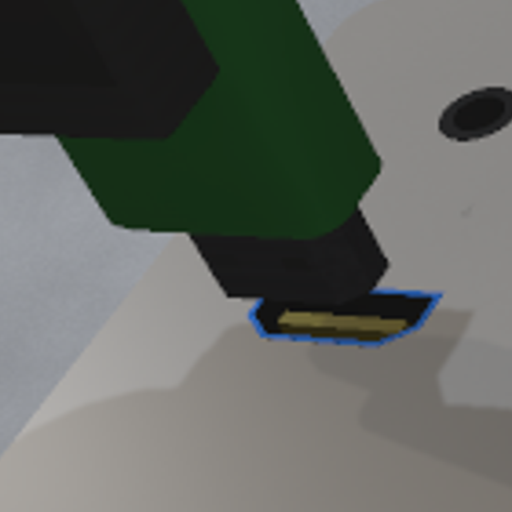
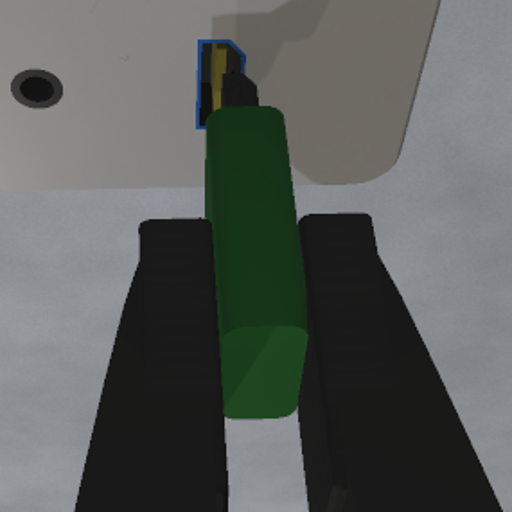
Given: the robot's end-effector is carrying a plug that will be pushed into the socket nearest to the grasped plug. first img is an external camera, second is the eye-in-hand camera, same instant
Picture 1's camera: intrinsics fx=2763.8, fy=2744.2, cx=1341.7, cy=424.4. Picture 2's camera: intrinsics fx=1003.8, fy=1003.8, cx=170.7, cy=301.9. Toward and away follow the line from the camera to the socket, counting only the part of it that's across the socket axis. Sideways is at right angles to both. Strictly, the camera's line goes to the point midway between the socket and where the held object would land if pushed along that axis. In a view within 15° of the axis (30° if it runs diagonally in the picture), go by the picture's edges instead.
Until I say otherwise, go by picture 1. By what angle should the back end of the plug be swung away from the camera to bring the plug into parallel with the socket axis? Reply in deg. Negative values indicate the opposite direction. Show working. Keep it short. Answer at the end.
Leading end at (298, 283)
10 mm back along its center line: (241, 185)
If it were straight, that would be at (241, 185)
The difference has a component of 0.0 px away from the camera
At about 7.56 px/mm, that's 0.0 / 7.56 = 0.0 mm
Its back end leans asin(0.0 / 10) = 0° that way
Final answer: 0
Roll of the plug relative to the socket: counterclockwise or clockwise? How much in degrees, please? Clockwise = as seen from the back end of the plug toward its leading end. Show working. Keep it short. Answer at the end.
Across its leading end, its midline runs from (284, 303) to (312, 263)
Matched to the socket, that would run from (283, 303) to (312, 263)
So it's rolled about 1° counterclockwise
Final answer: counterclockwise, 1°
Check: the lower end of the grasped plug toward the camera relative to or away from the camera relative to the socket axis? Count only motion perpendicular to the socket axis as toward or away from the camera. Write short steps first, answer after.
Picture 1: leading end at (298, 283), socket at (338, 314)
Picture 2: leading end at (237, 113), socket at (220, 86)
Let g be the gap along the axis, d the offset away from picture 1's camera, and s the offset to the right in picture 1
s ≈ -1.4 mm
In picture 1 it looks 3.4 mm out along the axis: 0.81 g + 0.59 d = 3.4
In picture 2 it looks 2.0 mm across the axis (right is positive): -0.75 d - 0.66 s = 2.0
Solving: g = 5.2 mm, d = -1.4 mm
Final answer: toward
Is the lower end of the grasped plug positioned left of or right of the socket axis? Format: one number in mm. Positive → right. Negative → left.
-1.4
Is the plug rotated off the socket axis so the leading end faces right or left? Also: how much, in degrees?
0°
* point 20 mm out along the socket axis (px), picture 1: (226, 119)
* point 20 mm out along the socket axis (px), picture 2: (229, 198)
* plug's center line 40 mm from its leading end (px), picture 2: (261, 374)
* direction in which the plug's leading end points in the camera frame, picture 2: [-0.02, -0.81, 0.58]
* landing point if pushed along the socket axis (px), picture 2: (235, 85)
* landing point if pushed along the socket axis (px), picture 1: (326, 332)
